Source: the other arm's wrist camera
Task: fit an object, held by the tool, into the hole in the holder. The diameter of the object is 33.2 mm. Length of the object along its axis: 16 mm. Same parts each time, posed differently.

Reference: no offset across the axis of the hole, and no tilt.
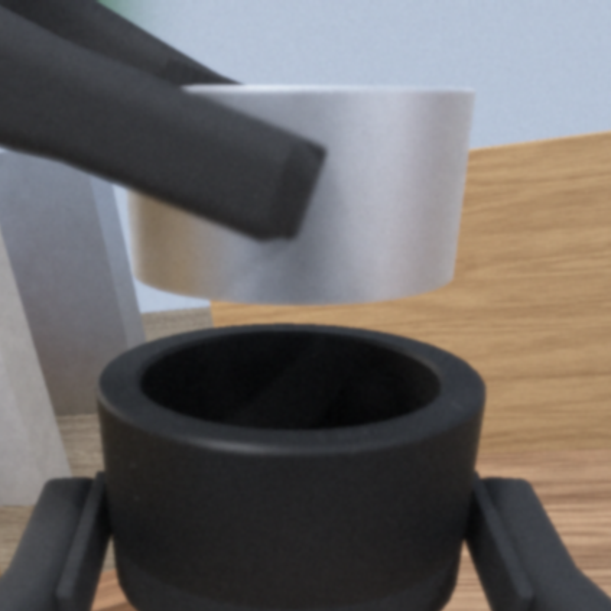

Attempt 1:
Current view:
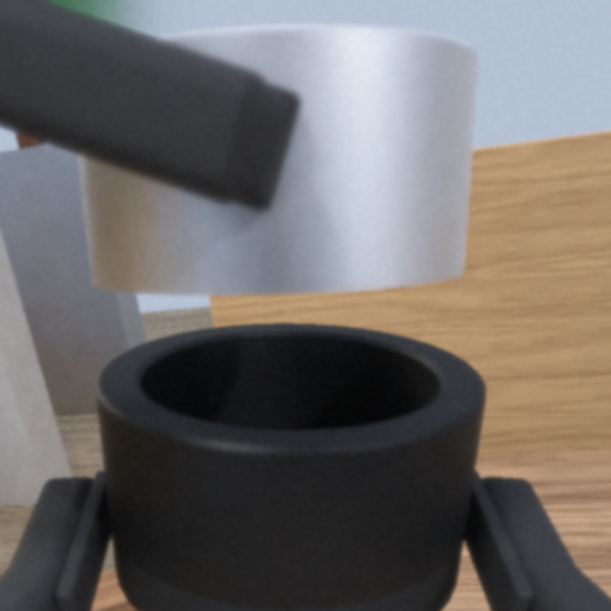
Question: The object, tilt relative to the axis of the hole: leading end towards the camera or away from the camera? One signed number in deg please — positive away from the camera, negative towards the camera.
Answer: -7
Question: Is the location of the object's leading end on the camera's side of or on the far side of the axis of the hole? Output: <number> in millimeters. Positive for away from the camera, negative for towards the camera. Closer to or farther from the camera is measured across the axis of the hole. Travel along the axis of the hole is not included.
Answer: -11
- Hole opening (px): [289, 371]

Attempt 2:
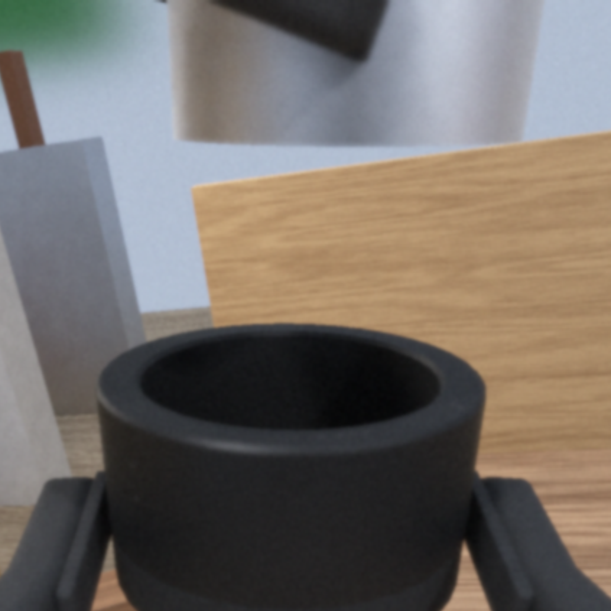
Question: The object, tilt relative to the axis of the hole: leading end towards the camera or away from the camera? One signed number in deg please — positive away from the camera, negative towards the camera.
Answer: 0
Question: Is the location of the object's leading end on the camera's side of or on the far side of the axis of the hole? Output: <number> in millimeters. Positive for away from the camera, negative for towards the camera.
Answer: 0
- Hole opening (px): [289, 371]

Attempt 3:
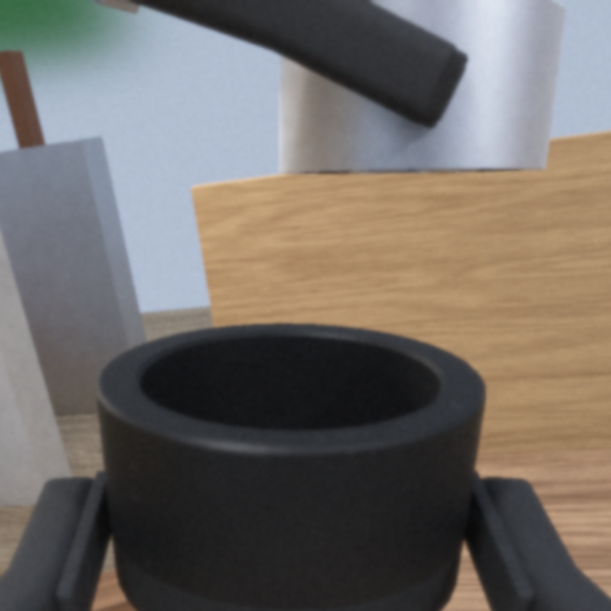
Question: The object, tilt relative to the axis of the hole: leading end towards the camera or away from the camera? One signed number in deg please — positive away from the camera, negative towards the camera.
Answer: -5
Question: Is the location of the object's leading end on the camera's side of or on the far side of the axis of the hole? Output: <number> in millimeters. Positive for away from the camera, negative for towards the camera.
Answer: 26
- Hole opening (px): [289, 371]

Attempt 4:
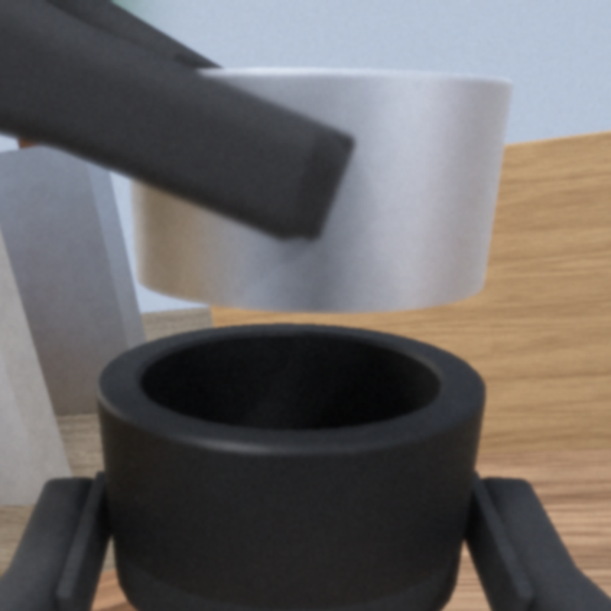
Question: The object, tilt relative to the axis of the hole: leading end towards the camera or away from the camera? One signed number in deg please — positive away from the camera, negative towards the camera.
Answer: -1
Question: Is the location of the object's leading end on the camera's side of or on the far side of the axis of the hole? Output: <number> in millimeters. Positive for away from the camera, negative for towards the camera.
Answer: -6
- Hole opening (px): [289, 371]

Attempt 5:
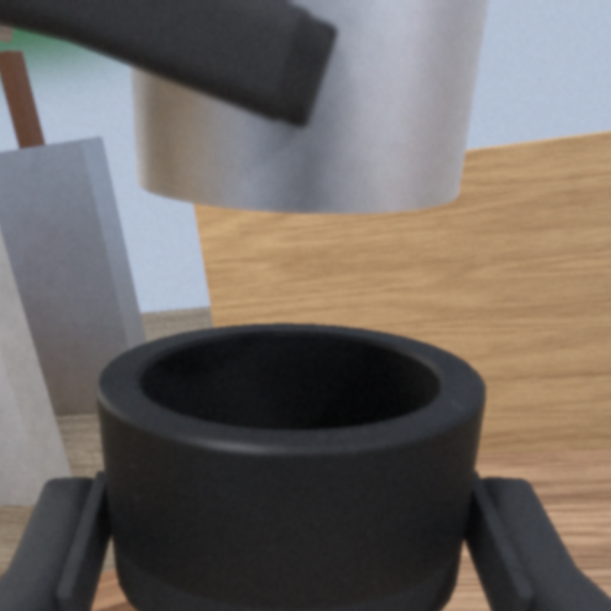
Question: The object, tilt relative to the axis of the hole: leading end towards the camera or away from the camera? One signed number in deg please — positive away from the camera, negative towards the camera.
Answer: 3
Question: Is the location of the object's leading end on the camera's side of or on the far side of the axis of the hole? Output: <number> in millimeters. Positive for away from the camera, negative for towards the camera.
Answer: 4
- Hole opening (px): [289, 371]

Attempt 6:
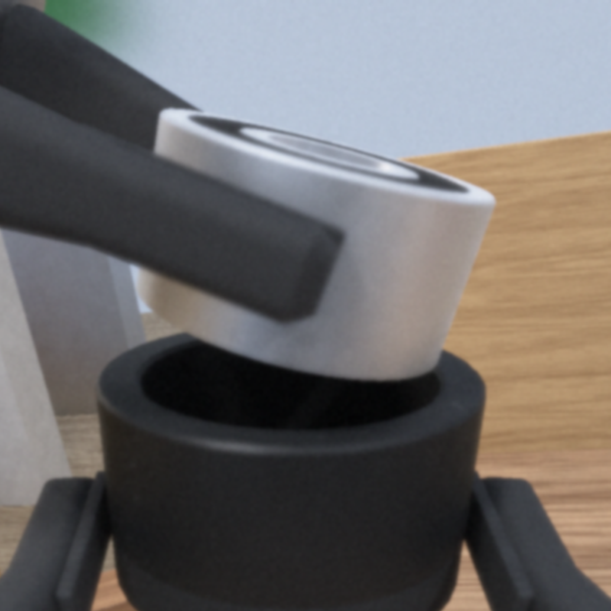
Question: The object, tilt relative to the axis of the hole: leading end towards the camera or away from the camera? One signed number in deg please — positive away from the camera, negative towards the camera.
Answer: 2
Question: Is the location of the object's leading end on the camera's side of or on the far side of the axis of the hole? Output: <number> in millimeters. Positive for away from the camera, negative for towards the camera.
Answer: 0
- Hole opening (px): [289, 371]
